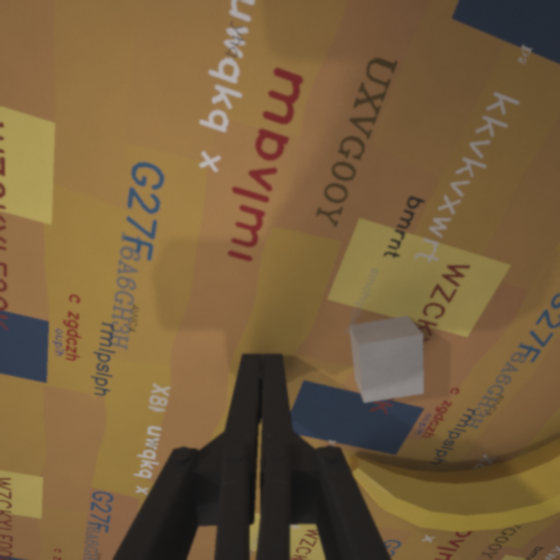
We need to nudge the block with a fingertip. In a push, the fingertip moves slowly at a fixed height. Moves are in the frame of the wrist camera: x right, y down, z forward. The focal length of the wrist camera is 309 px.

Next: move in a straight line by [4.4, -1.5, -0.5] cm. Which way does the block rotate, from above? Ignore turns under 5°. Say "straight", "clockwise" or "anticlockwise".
clockwise

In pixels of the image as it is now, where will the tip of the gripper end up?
[361, 344]

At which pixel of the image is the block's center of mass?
[385, 358]

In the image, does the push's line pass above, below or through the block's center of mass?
Above it

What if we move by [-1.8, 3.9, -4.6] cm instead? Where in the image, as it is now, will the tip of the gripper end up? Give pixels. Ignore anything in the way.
[194, 549]
